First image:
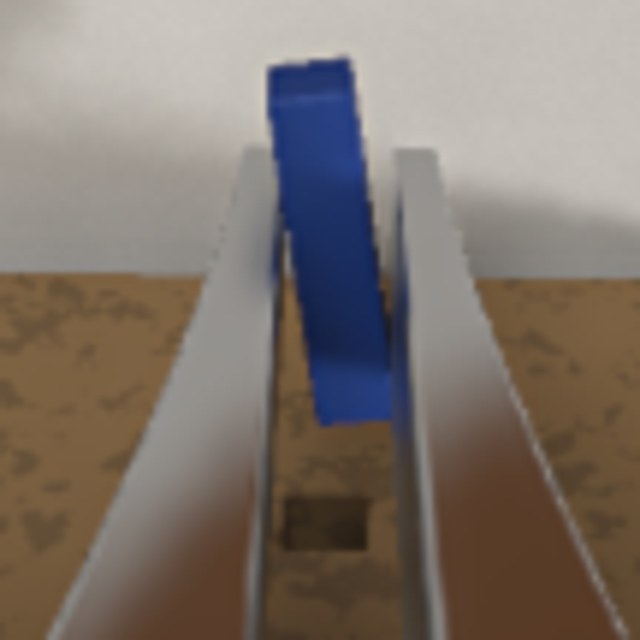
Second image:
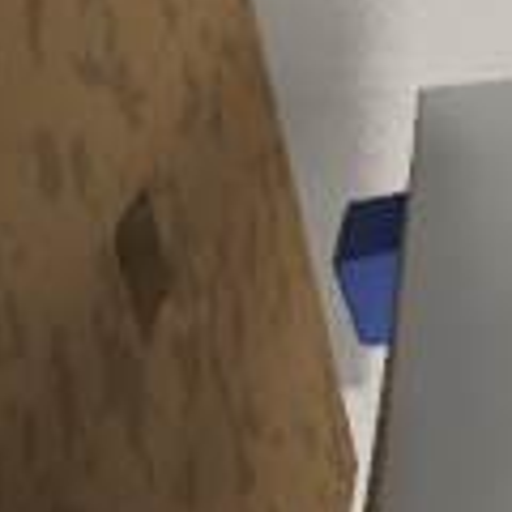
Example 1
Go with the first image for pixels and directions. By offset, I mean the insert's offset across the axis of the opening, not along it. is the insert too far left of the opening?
no

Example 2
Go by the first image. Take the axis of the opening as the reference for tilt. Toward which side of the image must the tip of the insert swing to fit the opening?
Left

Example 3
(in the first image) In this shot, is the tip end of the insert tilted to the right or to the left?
It's tilted to the right.

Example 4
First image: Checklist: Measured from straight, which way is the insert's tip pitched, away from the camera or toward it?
The tip is pitched 2° away from the camera.

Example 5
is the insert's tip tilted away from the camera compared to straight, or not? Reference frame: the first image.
yes
